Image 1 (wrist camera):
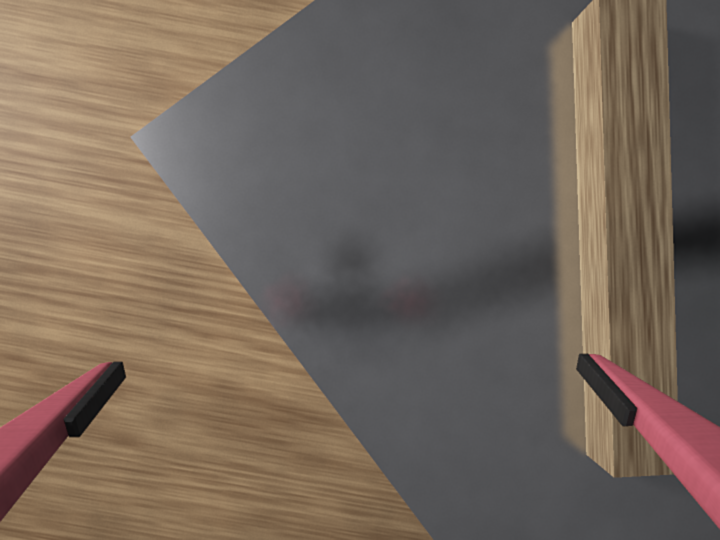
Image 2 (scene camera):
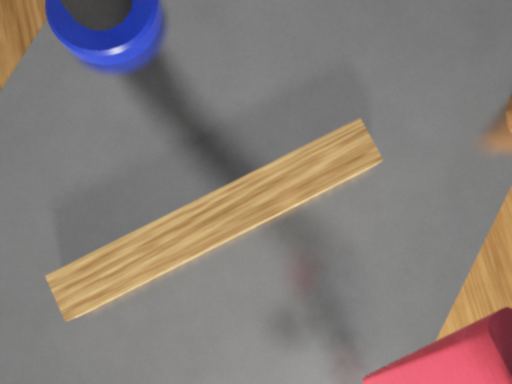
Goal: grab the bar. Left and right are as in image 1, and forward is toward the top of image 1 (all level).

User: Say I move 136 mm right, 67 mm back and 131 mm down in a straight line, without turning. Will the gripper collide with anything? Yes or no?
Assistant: No
